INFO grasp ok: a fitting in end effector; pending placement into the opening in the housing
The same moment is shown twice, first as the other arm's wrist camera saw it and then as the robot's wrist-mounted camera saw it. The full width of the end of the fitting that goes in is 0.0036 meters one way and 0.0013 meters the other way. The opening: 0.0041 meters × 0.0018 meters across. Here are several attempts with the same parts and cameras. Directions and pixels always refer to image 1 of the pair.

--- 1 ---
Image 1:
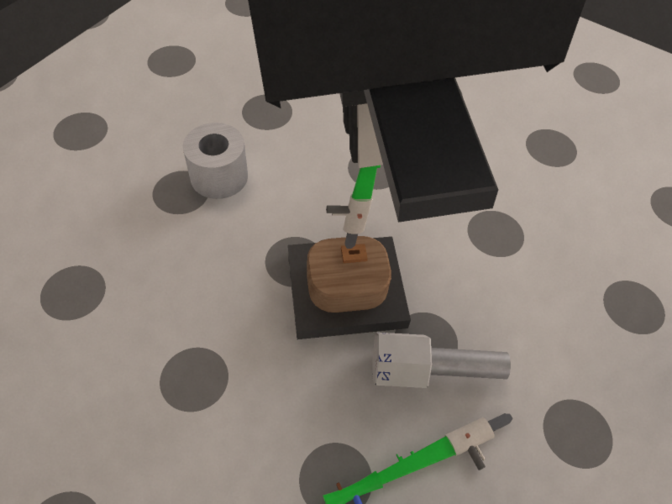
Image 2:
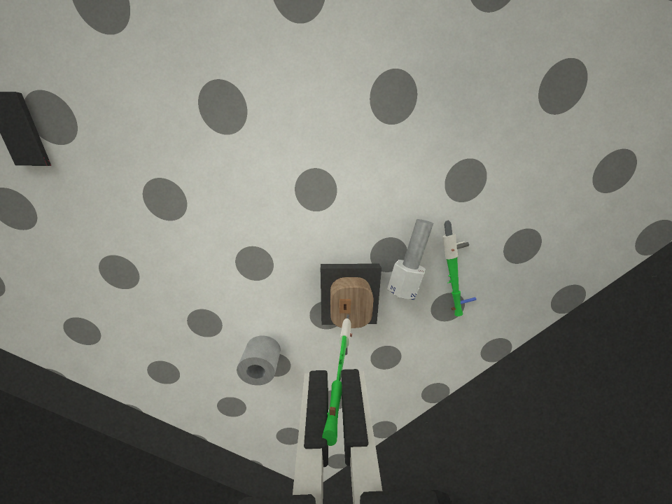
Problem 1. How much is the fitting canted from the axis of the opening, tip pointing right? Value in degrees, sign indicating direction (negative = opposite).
-5
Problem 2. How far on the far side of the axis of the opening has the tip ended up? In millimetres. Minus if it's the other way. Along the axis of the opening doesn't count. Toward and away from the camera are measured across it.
-1.9

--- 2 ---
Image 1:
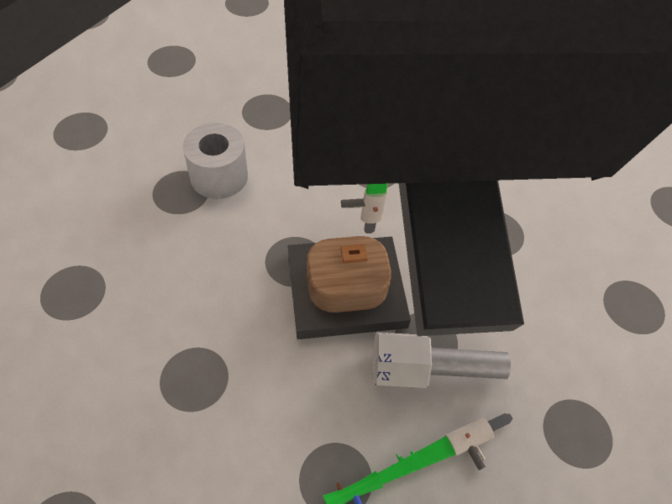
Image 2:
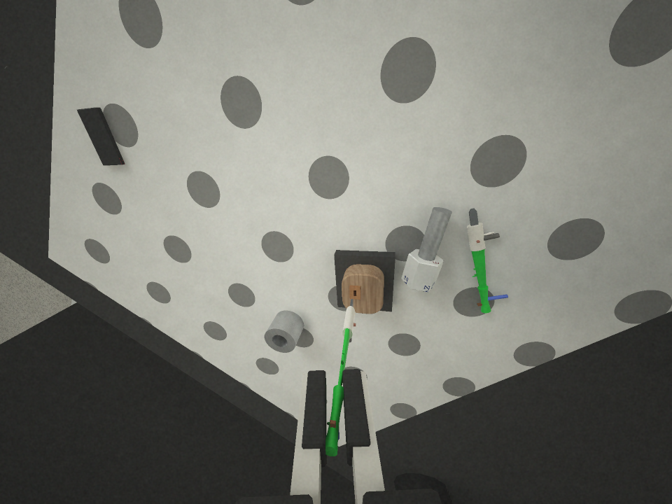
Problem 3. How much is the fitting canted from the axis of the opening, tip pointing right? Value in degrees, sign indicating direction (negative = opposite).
-1
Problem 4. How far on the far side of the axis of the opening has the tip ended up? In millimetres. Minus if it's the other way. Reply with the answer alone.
0.9

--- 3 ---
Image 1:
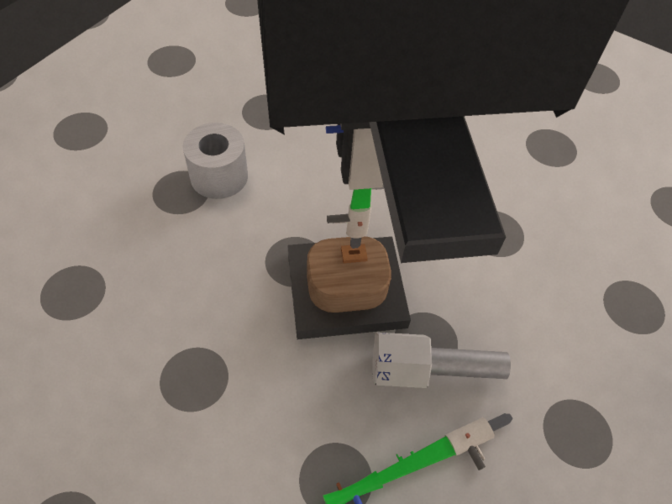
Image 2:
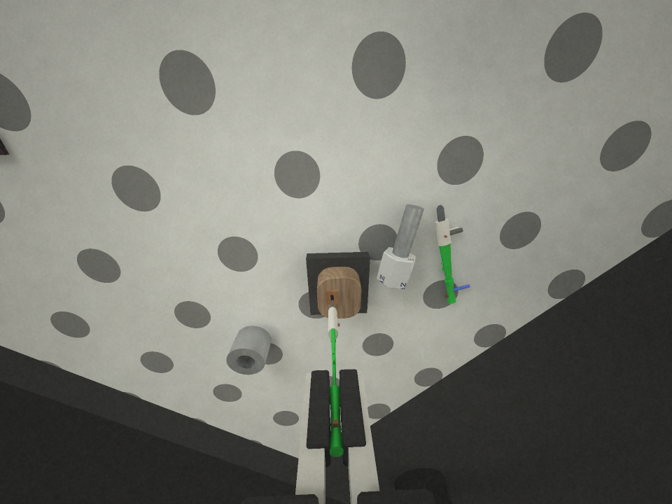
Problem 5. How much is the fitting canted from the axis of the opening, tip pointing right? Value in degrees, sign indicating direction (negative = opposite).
0
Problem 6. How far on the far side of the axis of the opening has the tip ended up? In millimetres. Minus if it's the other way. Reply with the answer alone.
0.0

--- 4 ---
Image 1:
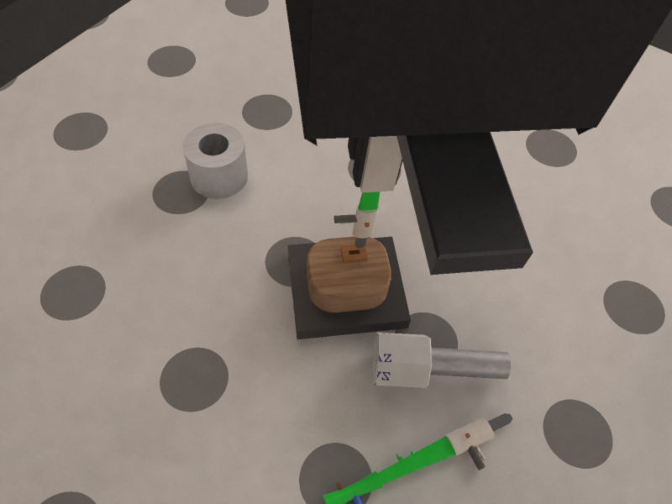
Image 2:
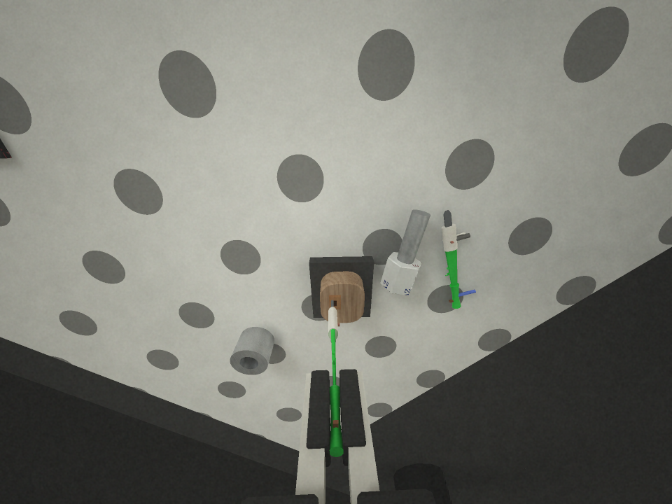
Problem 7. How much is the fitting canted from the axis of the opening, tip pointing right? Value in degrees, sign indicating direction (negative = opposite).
-2
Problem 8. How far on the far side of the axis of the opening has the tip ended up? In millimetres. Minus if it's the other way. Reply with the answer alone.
2.0

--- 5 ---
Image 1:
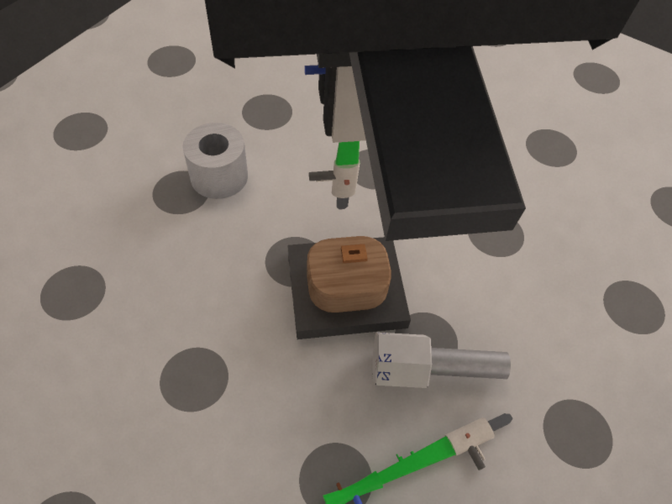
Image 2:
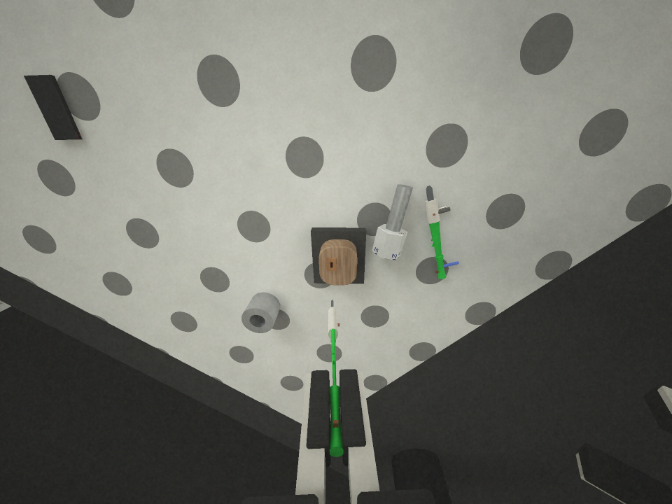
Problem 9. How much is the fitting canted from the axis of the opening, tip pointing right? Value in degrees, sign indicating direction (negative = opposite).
-1
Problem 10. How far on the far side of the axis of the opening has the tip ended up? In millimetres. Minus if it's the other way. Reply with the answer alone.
-3.5

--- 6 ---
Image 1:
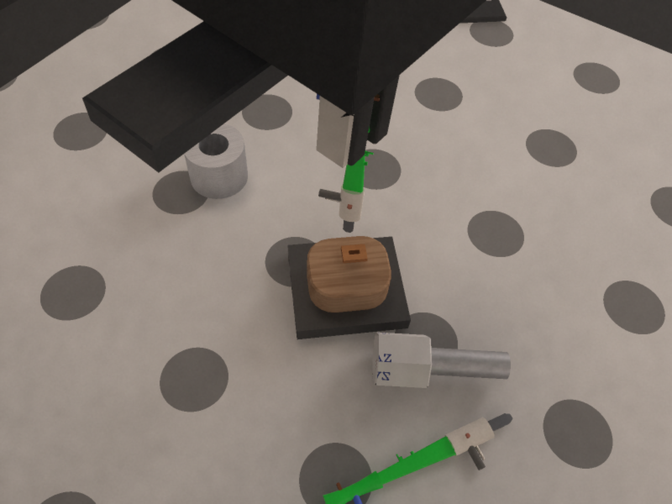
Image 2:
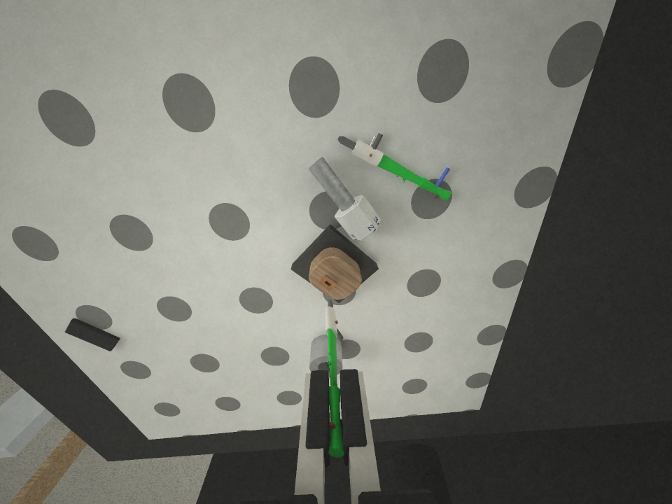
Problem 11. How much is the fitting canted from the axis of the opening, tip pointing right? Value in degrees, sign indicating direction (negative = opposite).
0
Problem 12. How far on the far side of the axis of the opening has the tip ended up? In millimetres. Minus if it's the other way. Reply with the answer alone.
0.6
